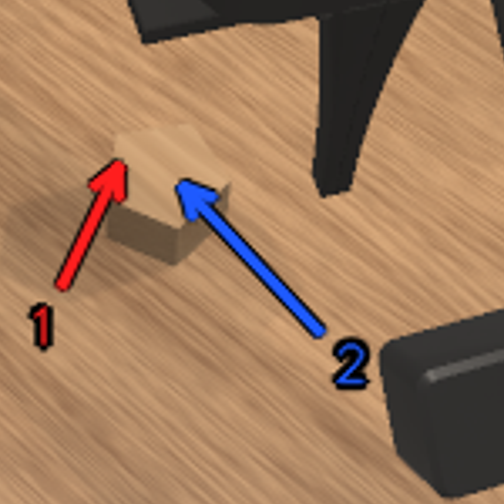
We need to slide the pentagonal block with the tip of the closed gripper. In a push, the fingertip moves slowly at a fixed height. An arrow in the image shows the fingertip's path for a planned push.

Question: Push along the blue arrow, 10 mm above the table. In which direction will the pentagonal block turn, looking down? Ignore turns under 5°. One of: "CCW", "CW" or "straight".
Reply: CCW
